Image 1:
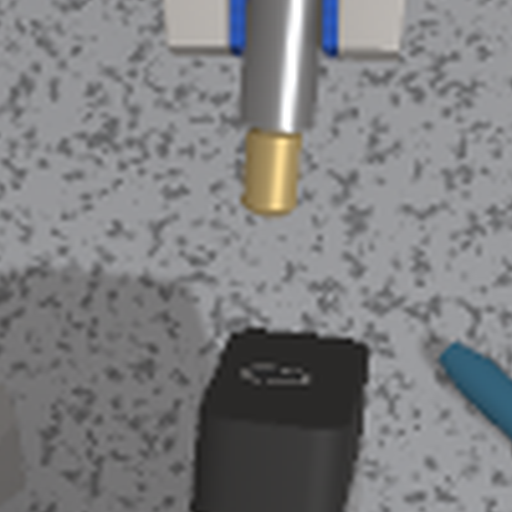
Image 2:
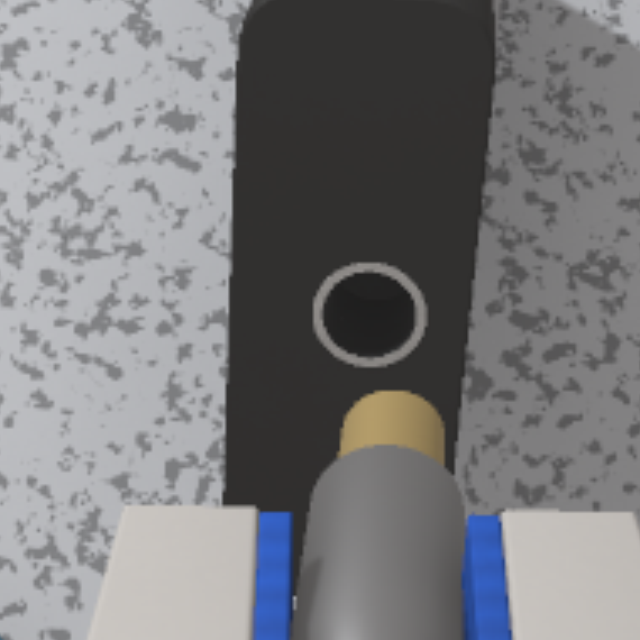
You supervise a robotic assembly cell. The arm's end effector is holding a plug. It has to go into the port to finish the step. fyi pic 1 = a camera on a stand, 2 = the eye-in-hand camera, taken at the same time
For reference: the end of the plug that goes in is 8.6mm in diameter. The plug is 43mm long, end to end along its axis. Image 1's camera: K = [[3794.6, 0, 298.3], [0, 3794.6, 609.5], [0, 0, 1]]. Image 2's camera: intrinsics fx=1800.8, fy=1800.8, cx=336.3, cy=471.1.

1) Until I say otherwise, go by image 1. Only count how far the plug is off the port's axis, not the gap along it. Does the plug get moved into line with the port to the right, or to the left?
right

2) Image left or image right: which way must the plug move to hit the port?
Image right

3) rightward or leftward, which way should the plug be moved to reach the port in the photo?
rightward

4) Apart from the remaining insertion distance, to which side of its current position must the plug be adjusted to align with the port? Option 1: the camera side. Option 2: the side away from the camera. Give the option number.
2

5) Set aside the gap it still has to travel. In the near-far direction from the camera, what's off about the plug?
It's too near the camera.

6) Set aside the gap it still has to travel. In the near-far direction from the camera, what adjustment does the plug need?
Move it farther from the camera.
